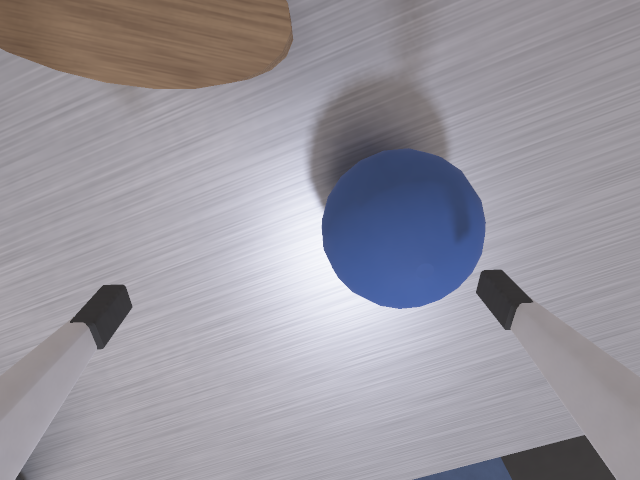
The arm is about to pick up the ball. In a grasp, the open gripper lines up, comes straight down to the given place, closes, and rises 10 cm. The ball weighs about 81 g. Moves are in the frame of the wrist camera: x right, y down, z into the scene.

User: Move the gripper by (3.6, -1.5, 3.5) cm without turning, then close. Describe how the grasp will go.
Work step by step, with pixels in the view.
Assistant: Open fingertips: (276, 242) and (527, 234)
Their height above the table: 4.0 cm
Way in: clear.
The fingers overlap it by 2.4 cm from their tips.
Width at the pads: 6.0 cm
Once gripped, the pads press on it about 10° from head-on.
Weight: about 81 g
Center of mass: (399, 229), 0.0 cm horizontally from the middle of where it's gripped
The pads can hold that.
Answer: It's held firmly, and lifts cleanly.

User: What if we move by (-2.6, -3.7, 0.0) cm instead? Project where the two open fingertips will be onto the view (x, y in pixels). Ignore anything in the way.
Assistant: (37, 164) and (388, 156)

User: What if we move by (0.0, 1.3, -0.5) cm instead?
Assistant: (118, 350) and (486, 333)

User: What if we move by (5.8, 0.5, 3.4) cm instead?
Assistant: (333, 293) and (584, 283)

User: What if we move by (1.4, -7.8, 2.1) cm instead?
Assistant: (205, 57) and (488, 54)

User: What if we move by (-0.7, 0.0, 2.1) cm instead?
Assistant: (142, 285) and (428, 274)

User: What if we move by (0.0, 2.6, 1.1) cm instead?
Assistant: (149, 373) and (462, 357)
